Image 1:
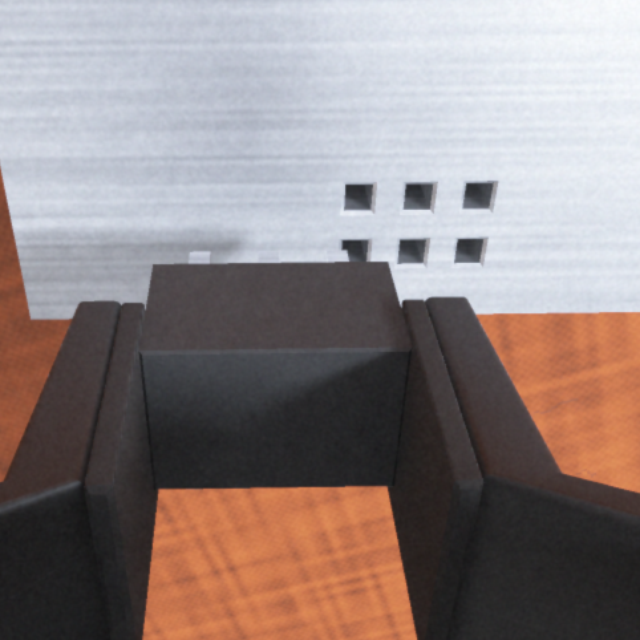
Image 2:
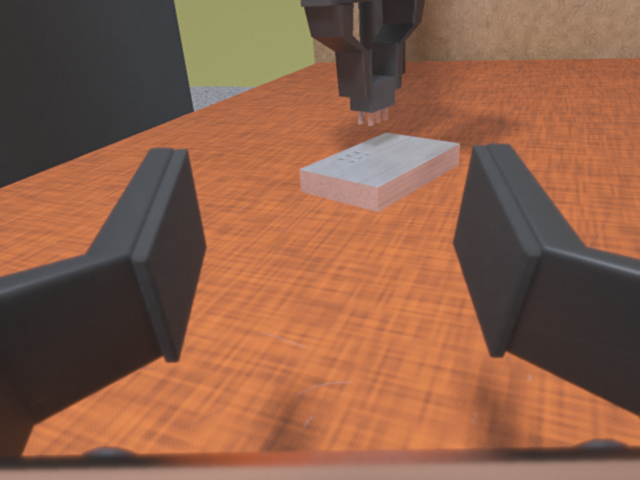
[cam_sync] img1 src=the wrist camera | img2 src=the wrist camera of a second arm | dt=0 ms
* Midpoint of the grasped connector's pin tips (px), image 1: (268, 290)
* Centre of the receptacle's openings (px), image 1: (415, 226)
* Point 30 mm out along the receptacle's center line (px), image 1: (457, 346)
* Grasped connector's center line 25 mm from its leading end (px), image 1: (274, 414)
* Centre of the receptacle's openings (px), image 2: (354, 156)
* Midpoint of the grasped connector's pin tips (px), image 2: (373, 121)
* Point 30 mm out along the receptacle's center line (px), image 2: (352, 108)
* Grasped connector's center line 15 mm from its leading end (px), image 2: (372, 98)
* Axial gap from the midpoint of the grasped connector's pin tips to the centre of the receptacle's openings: 17 mm
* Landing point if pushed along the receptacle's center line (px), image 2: (373, 147)
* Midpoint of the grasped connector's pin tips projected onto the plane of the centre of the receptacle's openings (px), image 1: (265, 227)
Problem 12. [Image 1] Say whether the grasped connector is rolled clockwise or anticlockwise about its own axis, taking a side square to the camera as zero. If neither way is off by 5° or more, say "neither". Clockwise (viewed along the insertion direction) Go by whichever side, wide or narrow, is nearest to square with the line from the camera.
neither
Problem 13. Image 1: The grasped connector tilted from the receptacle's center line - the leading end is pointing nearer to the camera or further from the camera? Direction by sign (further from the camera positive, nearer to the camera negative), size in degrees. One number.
0
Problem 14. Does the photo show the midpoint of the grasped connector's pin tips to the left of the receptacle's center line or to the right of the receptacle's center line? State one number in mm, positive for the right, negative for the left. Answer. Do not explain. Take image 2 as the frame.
+13
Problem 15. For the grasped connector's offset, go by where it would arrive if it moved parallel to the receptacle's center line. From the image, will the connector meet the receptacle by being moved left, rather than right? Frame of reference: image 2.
Yes
